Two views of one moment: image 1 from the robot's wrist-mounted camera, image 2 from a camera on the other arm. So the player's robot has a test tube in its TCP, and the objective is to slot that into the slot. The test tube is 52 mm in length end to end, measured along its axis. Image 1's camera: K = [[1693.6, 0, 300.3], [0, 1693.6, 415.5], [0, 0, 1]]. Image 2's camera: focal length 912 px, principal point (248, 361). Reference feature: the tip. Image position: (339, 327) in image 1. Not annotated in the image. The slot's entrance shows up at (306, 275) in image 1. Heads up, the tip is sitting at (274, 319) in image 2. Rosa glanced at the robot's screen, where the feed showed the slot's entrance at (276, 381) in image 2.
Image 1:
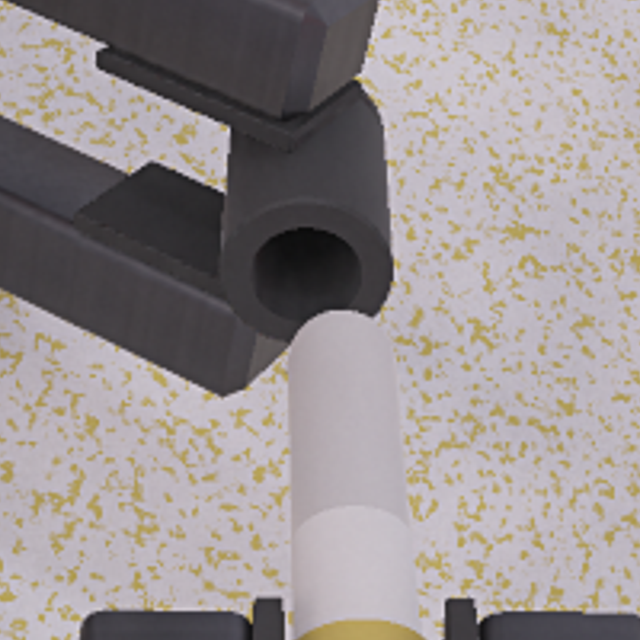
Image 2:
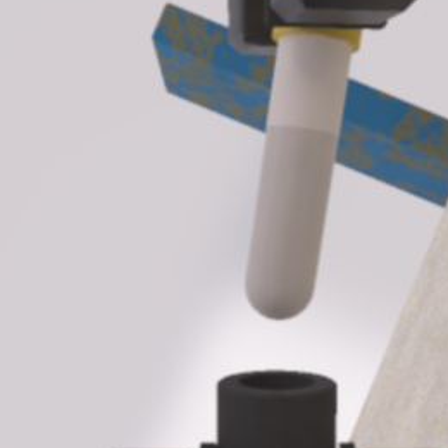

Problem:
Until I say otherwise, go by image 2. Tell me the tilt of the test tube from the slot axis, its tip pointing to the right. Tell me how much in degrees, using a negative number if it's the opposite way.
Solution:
-8

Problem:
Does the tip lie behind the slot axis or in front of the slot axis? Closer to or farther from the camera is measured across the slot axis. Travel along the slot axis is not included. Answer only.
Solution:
Behind

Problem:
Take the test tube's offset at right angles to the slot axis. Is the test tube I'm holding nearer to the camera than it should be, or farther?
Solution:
It's farther than it should be.

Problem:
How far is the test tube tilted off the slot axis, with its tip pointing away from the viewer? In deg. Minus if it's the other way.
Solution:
-4

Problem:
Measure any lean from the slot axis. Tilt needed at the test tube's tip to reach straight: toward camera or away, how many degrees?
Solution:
Away, 4°
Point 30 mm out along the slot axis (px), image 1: (304, 480)
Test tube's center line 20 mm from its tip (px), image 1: (349, 495)
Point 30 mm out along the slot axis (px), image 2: (278, 154)
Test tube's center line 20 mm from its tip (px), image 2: (296, 172)
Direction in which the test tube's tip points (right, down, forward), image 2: [-0.14, 0.98, 0.13]
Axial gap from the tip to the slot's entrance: 8 mm
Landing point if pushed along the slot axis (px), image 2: (274, 376)
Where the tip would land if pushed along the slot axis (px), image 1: (338, 278)
